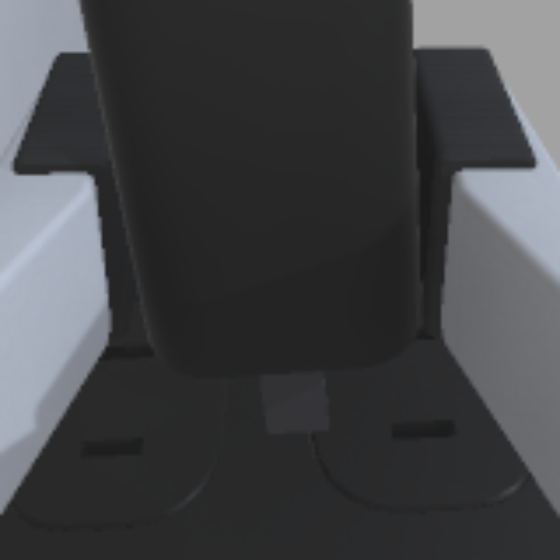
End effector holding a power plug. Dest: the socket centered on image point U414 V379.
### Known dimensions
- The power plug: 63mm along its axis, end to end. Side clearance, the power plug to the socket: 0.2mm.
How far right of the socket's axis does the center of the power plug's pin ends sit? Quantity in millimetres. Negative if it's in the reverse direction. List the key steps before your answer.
Tip at (296, 376), socket at (414, 379)
Gap along the axis ≈ 4.9 mm
Pushed straight in, it lands at (299, 406)
Its miss has a component of 116.5 px left
Scale that way ≈ 8.93 px/mm
Offset = 116.5 / 8.93 = 13.0 mm
So: -13.0

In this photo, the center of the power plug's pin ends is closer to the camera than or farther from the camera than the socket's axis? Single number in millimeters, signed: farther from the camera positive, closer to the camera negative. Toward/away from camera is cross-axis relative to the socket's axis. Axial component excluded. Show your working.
Tip at (296, 376), socket at (414, 379)
Gap along the axis ≈ 4.9 mm
Pushed straight in, it lands at (299, 406)
Its miss has a component of 23.7 px closer to the camera
Scale that way ≈ 7.71 px/mm
Offset = 23.7 / 7.71 = 3.1 mm
So: -3.1

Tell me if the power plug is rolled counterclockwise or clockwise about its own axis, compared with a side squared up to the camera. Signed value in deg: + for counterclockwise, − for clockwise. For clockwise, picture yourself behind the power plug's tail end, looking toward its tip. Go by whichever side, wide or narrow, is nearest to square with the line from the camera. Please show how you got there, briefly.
Across its tip, its midline runs from (267, 377) to (325, 374)
Square to the camera, that would run from (267, 379) to (325, 372)
So it's rolled about 4° clockwise
So: -4
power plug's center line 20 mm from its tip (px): (280, 234)
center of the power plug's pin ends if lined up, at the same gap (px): (413, 348)
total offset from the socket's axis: 13.4 mm
